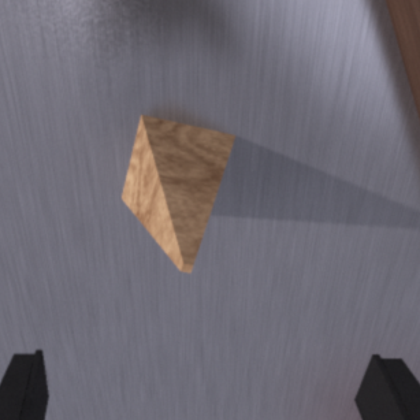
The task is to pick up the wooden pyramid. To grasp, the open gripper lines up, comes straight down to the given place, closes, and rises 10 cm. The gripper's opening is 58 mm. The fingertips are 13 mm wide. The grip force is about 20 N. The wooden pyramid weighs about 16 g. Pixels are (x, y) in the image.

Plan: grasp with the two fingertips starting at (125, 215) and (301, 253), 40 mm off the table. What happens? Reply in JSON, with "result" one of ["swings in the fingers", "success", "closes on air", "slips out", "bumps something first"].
{"result": "success"}
